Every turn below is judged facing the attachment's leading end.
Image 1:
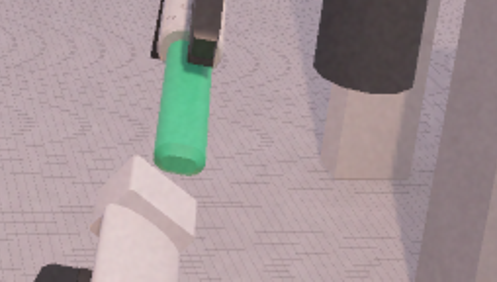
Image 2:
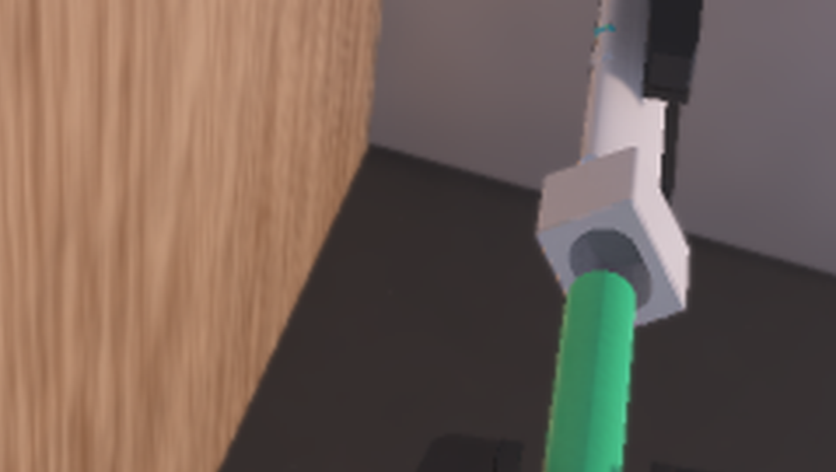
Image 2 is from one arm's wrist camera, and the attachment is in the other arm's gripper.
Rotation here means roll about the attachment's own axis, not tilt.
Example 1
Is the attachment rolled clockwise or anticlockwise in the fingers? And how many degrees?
Anticlockwise, 31°

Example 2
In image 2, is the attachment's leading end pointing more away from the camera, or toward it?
Toward
